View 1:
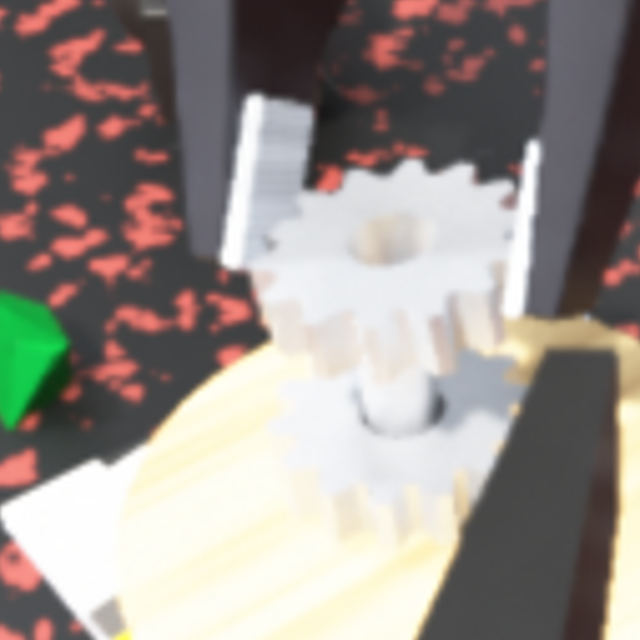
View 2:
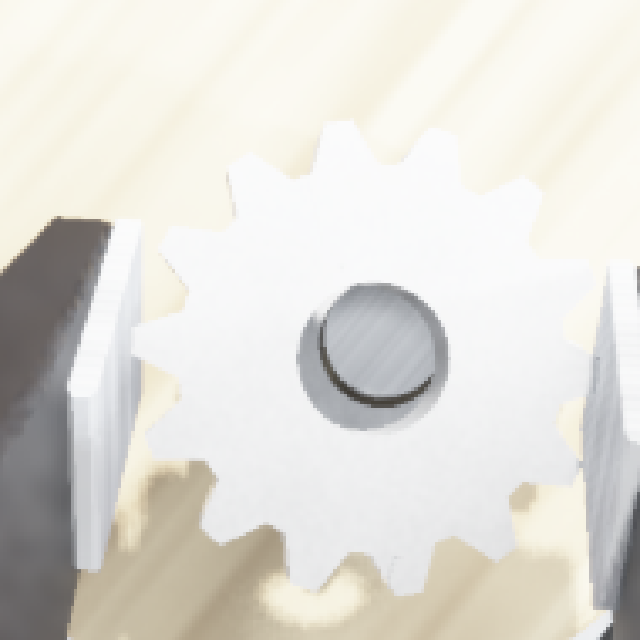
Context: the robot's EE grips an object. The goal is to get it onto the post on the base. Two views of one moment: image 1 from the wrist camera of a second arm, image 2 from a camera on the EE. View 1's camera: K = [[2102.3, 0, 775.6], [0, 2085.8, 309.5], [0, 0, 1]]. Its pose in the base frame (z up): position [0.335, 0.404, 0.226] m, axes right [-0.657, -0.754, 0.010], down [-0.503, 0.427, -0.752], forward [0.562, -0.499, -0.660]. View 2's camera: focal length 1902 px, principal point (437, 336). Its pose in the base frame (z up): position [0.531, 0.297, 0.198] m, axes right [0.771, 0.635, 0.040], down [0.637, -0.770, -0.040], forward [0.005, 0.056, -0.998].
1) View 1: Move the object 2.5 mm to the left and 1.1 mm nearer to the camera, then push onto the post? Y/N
No. Swing the object's top 4 deg to the right and 4 deg nearer to the camera, pivoting on its lower end. Then make that move, and guide it straight on.
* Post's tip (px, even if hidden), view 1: (389, 321)
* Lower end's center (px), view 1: (404, 296)
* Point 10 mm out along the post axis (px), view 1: (381, 264)
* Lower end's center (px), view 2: (363, 358)
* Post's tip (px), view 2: (385, 336)
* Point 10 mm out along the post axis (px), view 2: (386, 331)
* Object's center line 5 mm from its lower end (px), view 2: (368, 358)
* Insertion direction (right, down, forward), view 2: [-0.04, 0.04, 1.00]
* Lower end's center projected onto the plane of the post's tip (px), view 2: (363, 359)
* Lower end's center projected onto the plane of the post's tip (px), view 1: (407, 313)
